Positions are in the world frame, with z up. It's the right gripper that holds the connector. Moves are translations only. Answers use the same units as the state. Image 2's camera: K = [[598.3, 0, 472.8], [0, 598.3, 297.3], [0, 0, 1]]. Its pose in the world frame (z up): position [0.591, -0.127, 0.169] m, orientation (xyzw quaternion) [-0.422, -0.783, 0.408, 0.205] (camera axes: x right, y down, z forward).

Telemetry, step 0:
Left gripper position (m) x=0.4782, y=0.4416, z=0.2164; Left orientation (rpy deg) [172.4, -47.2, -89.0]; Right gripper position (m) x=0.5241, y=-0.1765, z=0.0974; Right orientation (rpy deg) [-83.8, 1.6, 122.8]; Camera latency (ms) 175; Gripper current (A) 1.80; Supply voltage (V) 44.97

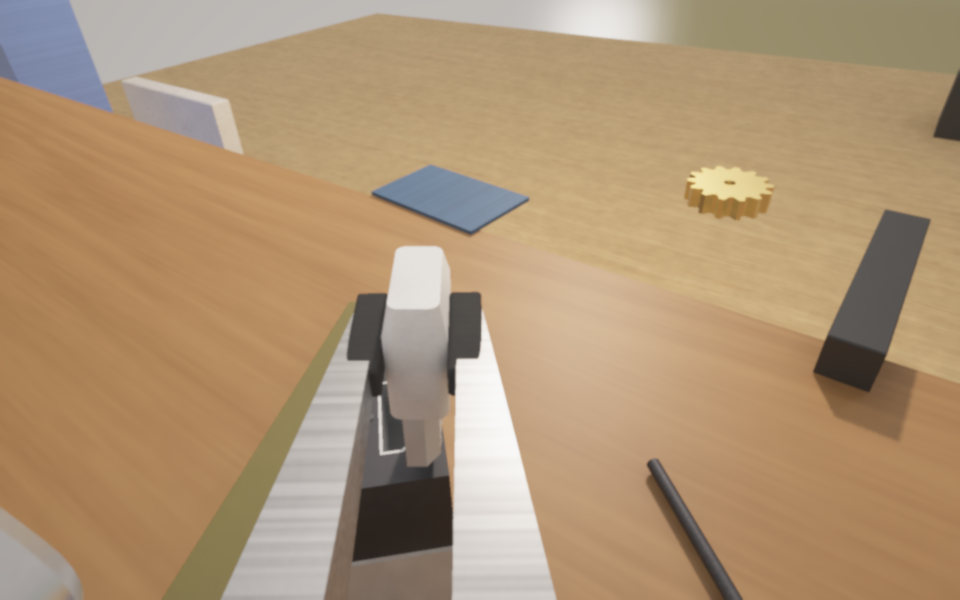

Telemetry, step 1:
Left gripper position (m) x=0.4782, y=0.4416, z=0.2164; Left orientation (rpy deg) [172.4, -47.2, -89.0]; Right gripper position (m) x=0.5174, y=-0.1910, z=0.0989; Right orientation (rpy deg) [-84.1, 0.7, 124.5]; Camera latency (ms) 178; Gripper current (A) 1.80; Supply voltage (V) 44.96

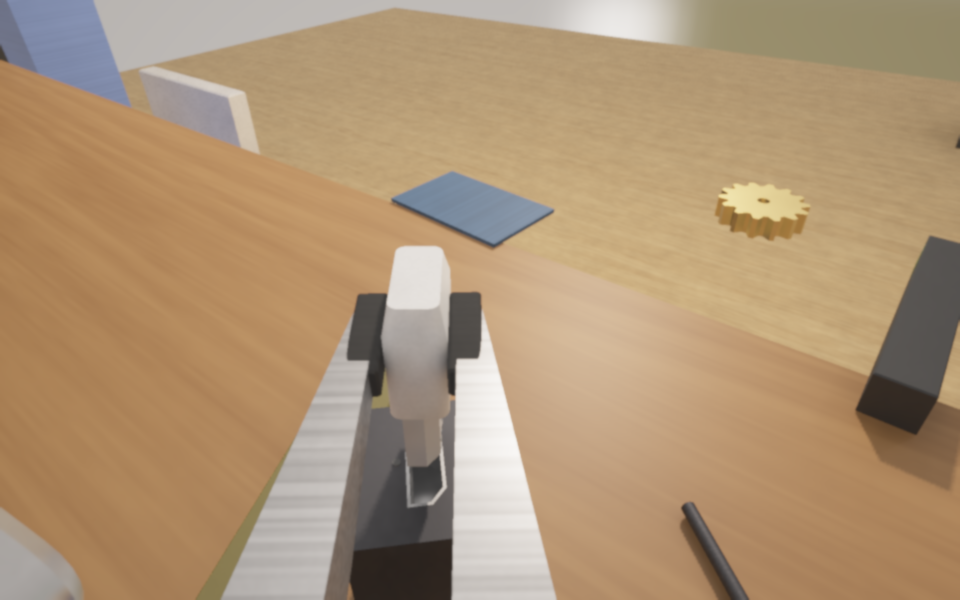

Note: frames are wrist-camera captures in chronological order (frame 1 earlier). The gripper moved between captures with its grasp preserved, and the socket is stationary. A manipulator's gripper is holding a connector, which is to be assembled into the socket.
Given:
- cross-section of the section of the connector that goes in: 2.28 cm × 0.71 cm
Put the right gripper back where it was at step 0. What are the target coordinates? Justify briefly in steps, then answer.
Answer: Now at x=0.5174, y=-0.1910, z=0.0989
Move by x=0.0067, y=0.0145, z=-0.0015
x: 0.5174 + 0.0067 = 0.5241
y: -0.1910 + 0.0145 = -0.1765
z: 0.0989 - 0.0015 = 0.0974
Answer: x=0.5241, y=-0.1765, z=0.0974
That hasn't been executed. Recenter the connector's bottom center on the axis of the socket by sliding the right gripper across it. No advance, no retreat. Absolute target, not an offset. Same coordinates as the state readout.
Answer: x=0.5207, y=-0.1898, z=0.0989
